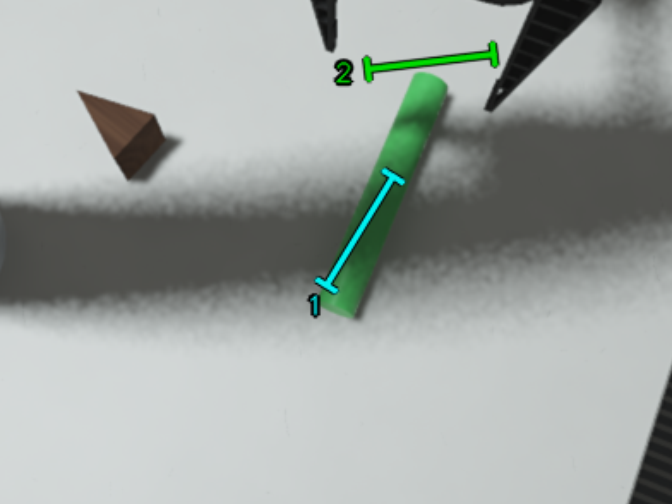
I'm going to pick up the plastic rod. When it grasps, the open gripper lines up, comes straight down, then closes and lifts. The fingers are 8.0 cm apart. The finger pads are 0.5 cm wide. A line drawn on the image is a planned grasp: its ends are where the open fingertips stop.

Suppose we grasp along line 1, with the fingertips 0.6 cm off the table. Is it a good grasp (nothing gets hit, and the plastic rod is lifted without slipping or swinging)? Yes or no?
No
